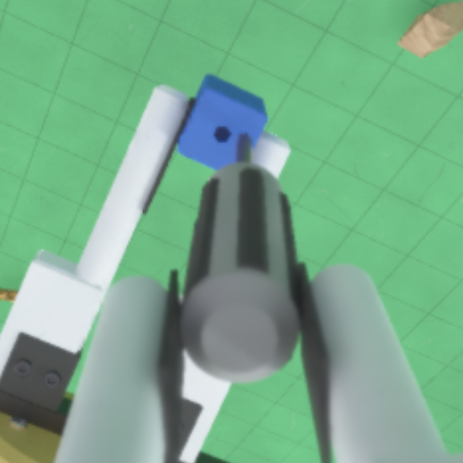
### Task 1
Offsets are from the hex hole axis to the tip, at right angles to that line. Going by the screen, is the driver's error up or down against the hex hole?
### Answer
The error is down on the screen.
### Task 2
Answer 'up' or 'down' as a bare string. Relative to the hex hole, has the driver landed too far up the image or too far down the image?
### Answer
down
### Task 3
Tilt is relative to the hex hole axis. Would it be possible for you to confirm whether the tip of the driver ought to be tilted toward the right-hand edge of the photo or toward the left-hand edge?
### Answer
It ought to be tilted toward the left-hand edge.
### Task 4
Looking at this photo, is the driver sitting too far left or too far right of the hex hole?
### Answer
It's sitting too far right.
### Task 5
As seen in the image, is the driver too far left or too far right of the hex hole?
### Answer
Too far right
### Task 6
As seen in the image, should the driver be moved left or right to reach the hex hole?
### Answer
Left
